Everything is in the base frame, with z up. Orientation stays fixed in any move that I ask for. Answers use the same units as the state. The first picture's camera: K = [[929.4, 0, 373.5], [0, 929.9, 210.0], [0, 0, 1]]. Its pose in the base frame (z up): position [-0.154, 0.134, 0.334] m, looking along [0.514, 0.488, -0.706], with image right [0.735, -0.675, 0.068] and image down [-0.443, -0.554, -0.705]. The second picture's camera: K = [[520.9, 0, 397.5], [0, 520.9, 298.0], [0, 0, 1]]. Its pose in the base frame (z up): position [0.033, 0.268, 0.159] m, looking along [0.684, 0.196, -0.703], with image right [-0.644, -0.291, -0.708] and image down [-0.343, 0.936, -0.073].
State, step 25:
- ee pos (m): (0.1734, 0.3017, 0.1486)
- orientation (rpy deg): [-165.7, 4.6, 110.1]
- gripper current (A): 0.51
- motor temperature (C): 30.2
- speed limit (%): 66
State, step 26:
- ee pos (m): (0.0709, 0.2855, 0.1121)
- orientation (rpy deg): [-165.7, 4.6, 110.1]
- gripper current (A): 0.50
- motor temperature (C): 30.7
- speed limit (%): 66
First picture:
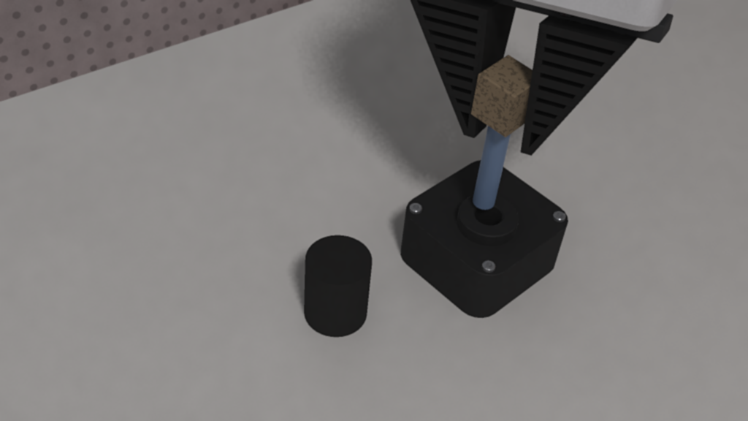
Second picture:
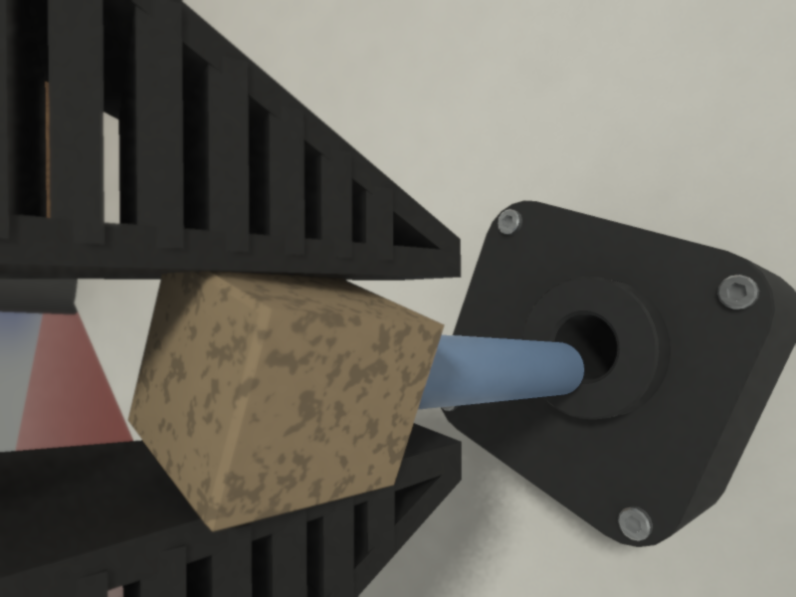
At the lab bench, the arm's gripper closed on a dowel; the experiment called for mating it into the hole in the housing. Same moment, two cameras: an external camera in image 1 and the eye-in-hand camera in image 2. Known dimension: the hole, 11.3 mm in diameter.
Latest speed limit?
66%
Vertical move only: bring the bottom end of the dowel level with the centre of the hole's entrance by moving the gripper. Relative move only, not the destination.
(0.0000, 0.0000, -0.0029)
